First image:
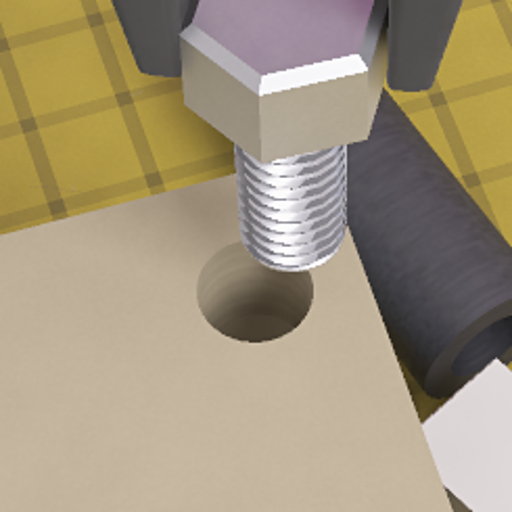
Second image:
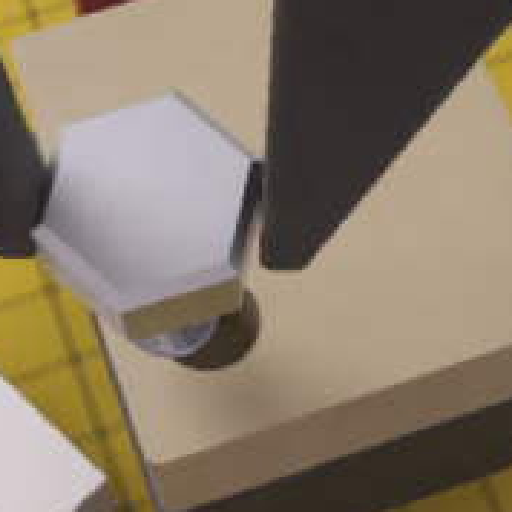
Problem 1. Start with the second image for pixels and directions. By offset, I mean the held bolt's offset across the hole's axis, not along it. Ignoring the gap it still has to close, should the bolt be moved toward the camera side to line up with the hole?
No
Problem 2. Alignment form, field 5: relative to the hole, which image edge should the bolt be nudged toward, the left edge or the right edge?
Right edge
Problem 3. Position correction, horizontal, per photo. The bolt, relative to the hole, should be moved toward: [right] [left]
Right
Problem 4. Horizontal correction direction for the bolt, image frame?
right
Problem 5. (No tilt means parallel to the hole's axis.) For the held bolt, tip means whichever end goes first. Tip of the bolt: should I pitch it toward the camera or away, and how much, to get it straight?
Toward, 6.2°
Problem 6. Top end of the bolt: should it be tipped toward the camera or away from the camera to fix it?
away
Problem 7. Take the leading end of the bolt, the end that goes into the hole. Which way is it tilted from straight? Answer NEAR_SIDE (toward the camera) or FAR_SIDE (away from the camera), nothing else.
FAR_SIDE
